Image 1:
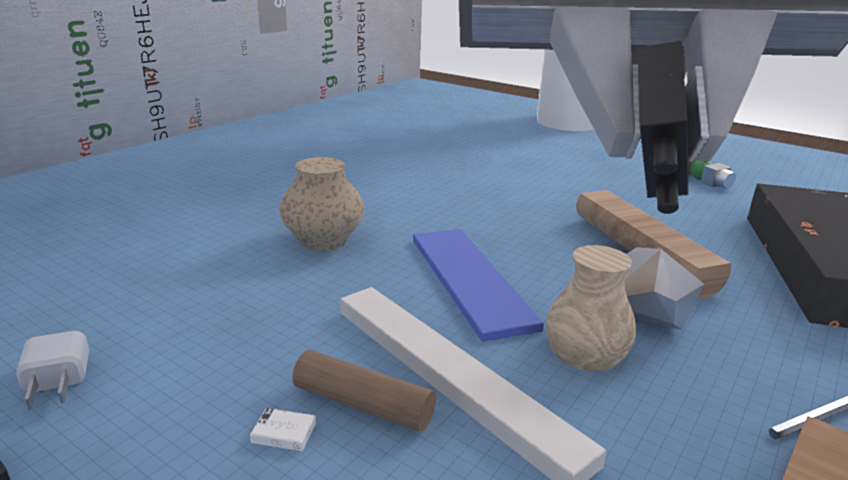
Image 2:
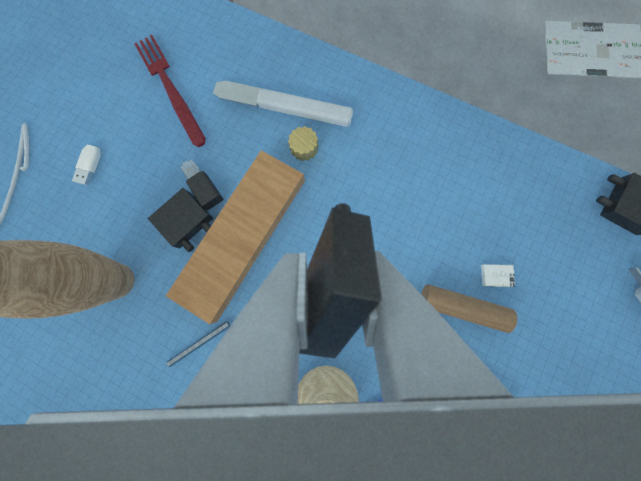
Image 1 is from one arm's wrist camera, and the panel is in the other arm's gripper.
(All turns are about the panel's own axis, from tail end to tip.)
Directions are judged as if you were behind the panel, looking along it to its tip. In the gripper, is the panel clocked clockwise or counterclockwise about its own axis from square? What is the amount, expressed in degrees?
clockwise, 17°
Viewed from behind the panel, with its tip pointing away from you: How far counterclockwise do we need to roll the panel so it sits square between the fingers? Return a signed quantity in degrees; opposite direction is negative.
17
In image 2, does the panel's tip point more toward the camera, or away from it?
away
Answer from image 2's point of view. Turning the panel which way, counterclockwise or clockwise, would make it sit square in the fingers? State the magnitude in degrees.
counterclockwise, 17°
